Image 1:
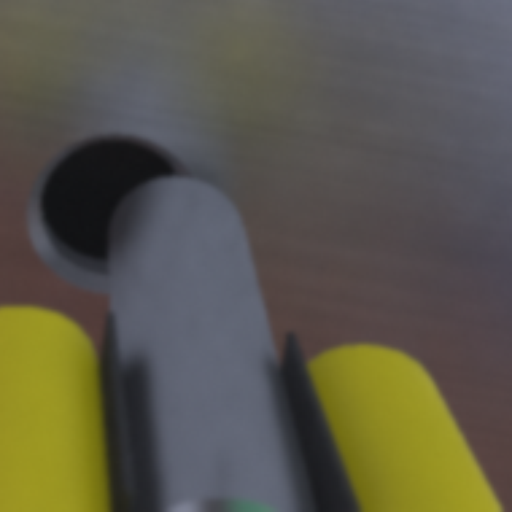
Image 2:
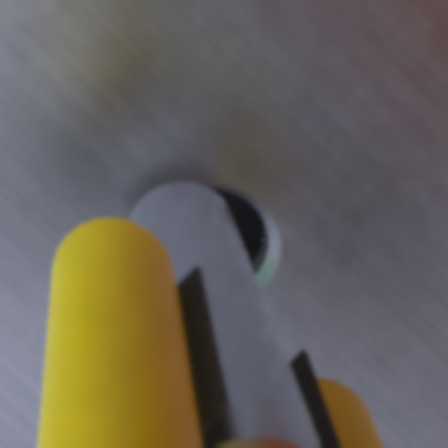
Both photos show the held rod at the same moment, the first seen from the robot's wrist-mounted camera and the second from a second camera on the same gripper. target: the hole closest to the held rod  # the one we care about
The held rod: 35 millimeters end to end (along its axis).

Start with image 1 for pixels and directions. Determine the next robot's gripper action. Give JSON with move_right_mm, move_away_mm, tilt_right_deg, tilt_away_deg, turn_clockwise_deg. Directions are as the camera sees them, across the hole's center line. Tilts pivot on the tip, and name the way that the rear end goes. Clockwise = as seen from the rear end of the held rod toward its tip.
{"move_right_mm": -5.1, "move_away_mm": -1.9, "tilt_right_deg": 3, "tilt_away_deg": 0, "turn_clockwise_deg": 0}
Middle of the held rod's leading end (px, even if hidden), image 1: [175, 233]
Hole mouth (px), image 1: [114, 215]
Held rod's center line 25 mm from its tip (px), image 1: [206, 458]
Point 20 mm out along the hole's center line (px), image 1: [135, 370]
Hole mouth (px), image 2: [211, 248]
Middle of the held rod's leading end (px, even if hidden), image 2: [179, 226]
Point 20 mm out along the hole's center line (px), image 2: [243, 380]
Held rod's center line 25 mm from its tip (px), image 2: [226, 404]
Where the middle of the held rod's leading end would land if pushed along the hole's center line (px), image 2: [177, 219]
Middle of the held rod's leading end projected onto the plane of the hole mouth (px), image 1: [173, 224]
